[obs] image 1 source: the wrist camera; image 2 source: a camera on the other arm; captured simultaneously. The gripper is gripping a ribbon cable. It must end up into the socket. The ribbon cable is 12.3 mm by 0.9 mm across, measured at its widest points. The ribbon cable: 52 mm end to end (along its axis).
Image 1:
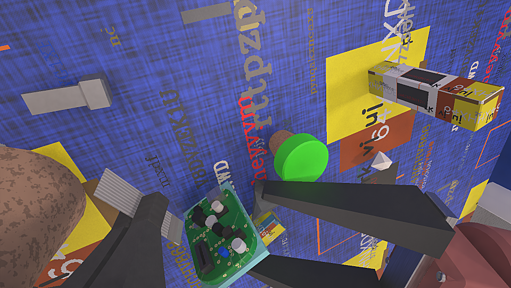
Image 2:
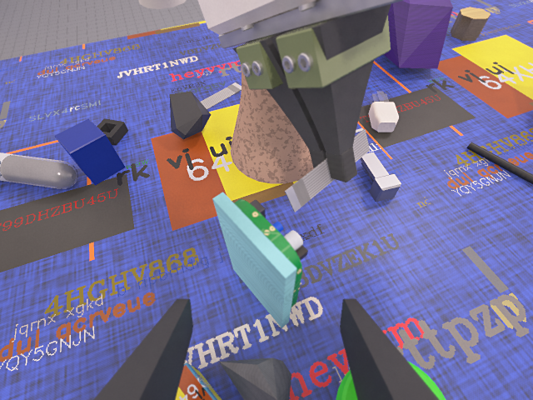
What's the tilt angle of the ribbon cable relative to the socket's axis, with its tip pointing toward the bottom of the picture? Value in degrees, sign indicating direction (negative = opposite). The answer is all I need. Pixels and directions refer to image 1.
-3

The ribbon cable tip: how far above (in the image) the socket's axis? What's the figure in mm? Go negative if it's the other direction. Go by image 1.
2.3

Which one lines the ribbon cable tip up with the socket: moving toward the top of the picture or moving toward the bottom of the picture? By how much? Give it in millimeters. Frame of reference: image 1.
2.3 mm down

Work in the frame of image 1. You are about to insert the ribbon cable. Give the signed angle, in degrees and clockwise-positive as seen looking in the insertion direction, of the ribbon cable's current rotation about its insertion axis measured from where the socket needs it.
+26°

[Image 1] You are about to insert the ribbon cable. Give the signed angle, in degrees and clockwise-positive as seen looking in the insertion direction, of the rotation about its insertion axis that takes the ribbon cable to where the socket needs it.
-26°

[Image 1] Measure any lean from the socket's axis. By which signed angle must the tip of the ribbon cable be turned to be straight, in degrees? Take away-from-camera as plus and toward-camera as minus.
-6°

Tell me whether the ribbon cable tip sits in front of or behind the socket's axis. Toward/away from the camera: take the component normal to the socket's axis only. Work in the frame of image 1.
Behind

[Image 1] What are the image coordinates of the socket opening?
[201, 254]

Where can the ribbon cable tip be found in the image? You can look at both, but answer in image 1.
[181, 233]

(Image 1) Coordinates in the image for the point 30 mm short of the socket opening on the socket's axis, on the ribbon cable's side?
[165, 227]

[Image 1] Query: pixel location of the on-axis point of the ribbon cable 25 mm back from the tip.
[148, 212]

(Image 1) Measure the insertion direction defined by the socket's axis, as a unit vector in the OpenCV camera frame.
[0.44, 0.67, 0.59]

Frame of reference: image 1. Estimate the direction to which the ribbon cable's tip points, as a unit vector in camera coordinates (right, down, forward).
[0.39, 0.62, 0.68]

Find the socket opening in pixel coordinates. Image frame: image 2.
[261, 215]

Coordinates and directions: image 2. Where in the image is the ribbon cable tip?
[289, 202]

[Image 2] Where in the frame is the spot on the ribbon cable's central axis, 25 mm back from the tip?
[329, 170]

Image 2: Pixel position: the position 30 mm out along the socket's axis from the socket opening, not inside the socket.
[313, 178]

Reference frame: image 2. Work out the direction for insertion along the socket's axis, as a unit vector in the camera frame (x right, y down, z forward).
[-0.77, 0.53, -0.36]

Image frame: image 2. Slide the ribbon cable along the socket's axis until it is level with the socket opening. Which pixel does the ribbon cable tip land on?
[261, 222]

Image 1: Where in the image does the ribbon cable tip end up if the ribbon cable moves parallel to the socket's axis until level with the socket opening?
[199, 246]
